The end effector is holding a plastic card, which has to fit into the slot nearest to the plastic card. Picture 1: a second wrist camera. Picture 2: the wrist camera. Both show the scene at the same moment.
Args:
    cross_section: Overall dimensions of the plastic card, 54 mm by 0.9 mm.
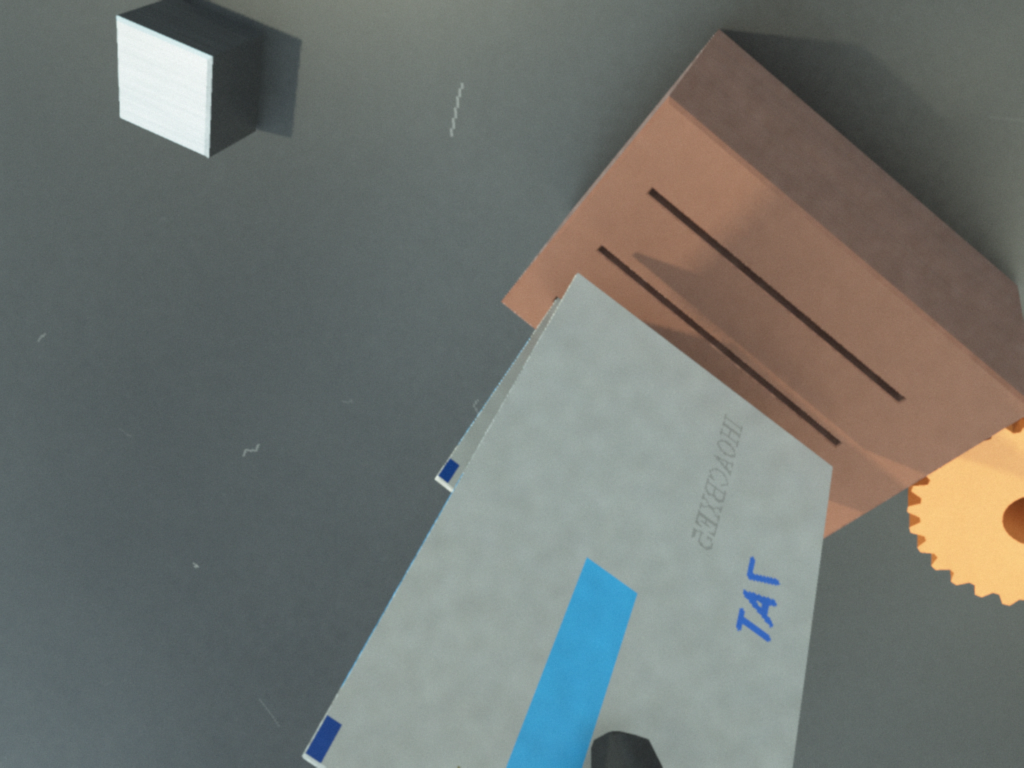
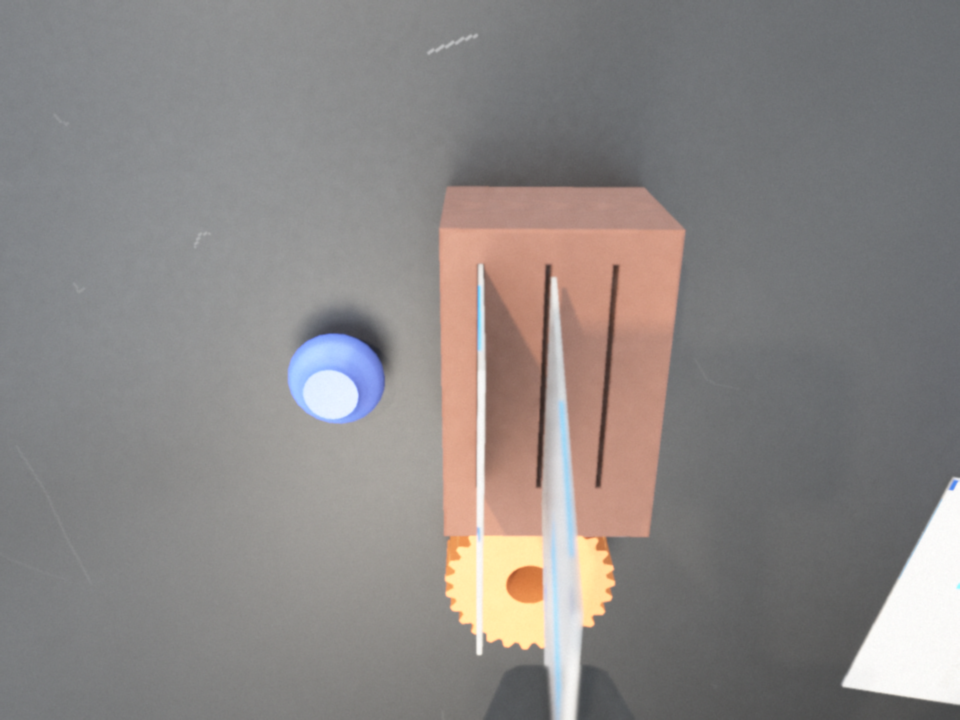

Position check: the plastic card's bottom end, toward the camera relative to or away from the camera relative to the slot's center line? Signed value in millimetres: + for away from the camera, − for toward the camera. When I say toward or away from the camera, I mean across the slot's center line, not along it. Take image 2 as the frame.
-1.0
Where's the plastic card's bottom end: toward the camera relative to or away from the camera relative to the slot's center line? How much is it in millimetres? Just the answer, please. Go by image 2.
1.0 mm toward
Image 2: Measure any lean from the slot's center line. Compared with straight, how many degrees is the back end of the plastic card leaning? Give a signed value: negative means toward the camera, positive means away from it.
+2°
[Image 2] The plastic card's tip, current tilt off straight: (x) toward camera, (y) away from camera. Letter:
x
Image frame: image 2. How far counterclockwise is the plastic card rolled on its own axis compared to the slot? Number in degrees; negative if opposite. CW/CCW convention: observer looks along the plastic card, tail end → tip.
0
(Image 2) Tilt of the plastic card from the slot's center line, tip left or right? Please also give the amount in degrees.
4° right
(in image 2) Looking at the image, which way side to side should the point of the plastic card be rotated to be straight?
Left
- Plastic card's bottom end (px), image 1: [706, 372]
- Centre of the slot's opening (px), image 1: [720, 348]
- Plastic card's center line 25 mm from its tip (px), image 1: [673, 475]
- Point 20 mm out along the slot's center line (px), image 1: [697, 413]
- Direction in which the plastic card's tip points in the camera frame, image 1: [0.35, -0.61, 0.71]
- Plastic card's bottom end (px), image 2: [548, 399]
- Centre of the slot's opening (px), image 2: [543, 383]
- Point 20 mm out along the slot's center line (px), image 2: [551, 428]
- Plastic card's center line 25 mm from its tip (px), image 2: [551, 469]
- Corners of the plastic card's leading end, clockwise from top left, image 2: [551, 284], [555, 284], [545, 498], [541, 498]
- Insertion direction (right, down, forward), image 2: [0.00, -0.41, 0.91]
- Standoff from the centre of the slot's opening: 9.5 mm
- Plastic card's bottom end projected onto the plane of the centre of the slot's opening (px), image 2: [544, 379]
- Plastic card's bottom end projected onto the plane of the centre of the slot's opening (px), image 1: [716, 343]
